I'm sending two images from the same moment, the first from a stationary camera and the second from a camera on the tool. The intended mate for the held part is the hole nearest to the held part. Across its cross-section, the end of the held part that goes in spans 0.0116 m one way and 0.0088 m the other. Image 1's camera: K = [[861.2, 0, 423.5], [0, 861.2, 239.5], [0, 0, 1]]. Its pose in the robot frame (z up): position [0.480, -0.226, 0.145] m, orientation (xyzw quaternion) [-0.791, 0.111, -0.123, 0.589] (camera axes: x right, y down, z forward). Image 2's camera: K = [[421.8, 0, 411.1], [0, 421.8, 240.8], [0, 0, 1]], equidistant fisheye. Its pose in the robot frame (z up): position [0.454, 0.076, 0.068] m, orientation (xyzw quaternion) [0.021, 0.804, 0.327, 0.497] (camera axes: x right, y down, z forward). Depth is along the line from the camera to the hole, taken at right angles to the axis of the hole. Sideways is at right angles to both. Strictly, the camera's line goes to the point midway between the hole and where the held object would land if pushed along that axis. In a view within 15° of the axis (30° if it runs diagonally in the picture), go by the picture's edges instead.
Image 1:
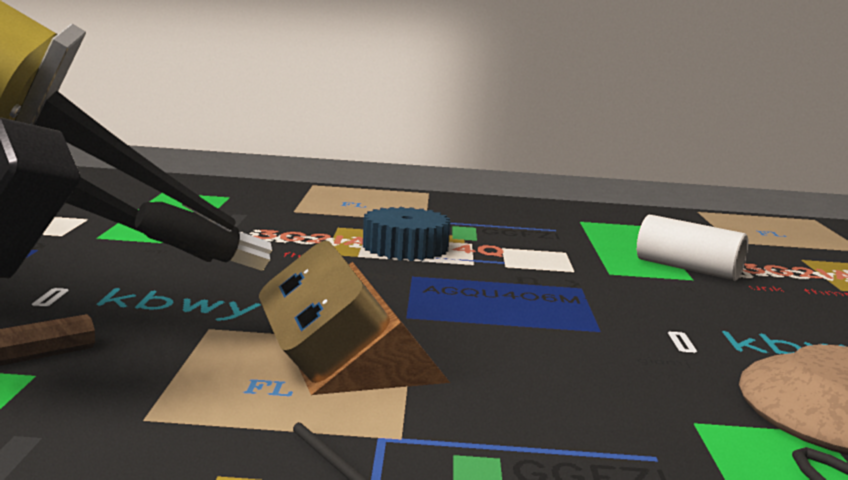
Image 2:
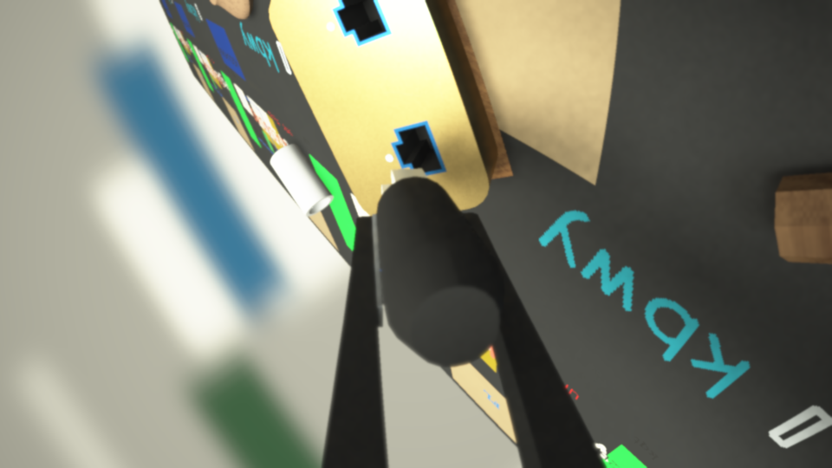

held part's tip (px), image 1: [265, 255]
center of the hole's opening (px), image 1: [290, 285]
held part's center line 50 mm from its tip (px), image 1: [148, 217]
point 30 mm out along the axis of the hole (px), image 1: [244, 232]
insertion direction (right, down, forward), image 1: [0.54, 0.73, 0.42]
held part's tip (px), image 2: [406, 194]
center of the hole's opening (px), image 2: [420, 150]
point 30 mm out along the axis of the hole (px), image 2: [376, 219]
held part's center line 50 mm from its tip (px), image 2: [450, 313]
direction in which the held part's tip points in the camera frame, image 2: [-0.11, -0.37, 0.92]
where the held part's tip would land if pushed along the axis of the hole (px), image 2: [425, 161]
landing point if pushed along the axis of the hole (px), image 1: [288, 282]
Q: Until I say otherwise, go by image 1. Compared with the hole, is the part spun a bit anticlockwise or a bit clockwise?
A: clockwise
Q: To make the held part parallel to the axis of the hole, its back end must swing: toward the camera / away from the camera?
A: away
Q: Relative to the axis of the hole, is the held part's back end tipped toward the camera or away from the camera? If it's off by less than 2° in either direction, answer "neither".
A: toward
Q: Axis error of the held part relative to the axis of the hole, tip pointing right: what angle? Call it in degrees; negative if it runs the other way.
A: 28.5
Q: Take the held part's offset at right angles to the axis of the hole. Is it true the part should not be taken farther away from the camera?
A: Yes
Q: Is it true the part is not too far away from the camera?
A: No
